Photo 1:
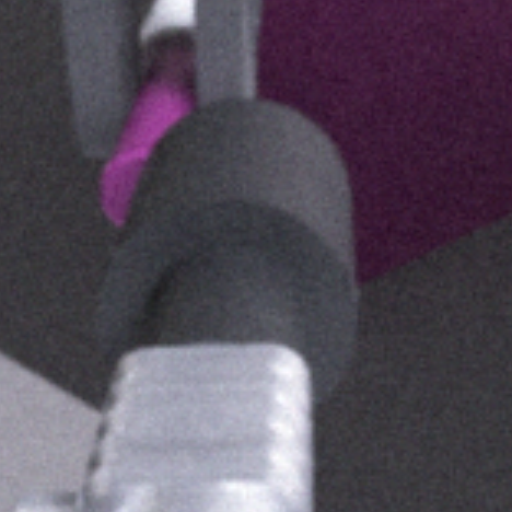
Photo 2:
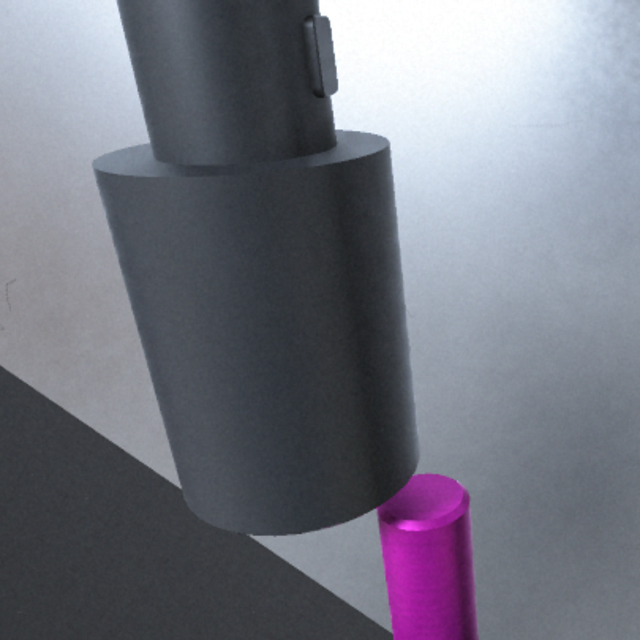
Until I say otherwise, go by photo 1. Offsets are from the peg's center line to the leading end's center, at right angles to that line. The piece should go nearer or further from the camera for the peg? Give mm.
Further, 2.3 mm.

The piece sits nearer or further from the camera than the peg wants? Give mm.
Nearer, 2.3 mm.

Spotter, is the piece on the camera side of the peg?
Yes

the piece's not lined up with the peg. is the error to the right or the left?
to the right
